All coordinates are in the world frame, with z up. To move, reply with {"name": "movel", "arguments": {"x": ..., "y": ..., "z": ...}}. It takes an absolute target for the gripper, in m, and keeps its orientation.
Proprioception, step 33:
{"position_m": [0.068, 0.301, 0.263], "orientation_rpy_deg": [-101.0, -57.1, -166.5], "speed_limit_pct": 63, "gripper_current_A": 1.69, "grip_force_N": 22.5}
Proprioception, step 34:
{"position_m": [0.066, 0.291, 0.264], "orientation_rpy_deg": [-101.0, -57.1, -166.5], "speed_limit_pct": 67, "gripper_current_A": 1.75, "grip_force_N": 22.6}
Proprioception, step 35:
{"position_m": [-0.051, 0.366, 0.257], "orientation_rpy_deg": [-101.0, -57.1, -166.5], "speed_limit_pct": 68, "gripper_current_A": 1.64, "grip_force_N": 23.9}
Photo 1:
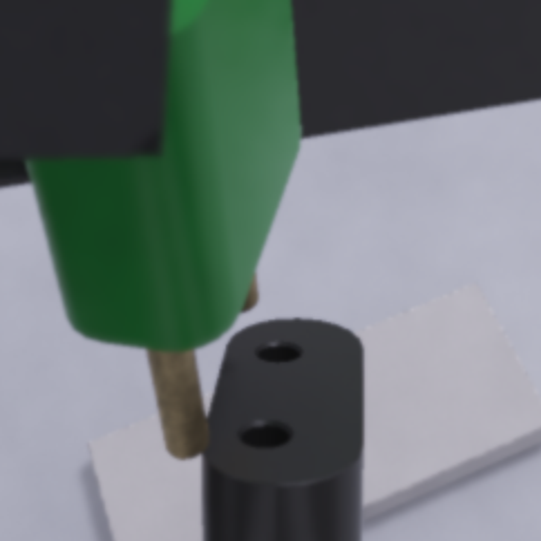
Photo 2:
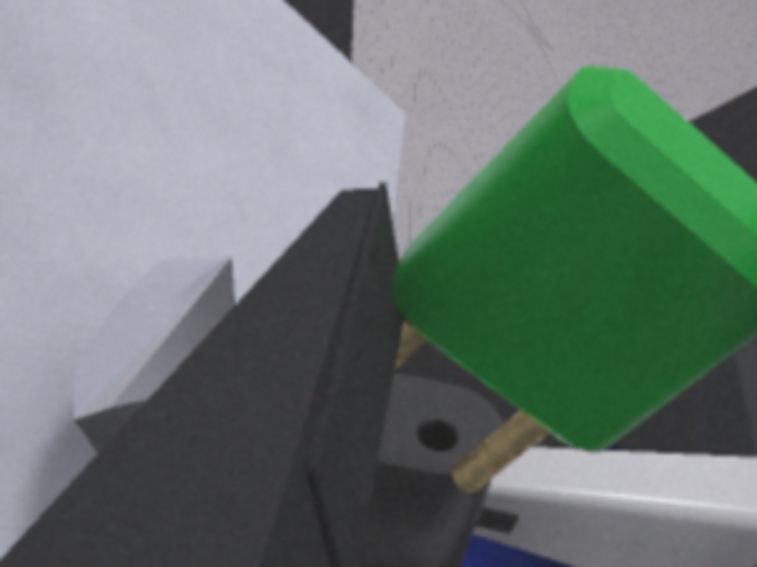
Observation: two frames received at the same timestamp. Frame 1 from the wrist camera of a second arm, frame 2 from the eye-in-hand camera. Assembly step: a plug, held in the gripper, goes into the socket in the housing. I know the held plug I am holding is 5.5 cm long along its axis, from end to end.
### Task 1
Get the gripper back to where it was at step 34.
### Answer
{"name": "movel", "arguments": {"x": 0.066, "y": 0.291, "z": 0.264}}
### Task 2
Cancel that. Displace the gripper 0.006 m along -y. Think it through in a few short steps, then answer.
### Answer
Now at [-0.051, 0.366, 0.257]
Move by [0.000, -0.006, 0.000]
x: -0.051 + 0.000 = -0.051
y: 0.366 - 0.006 = 0.360
z: 0.257 + 0.000 = 0.257
Final answer: {"name": "movel", "arguments": {"x": -0.051, "y": 0.360, "z": 0.257}}
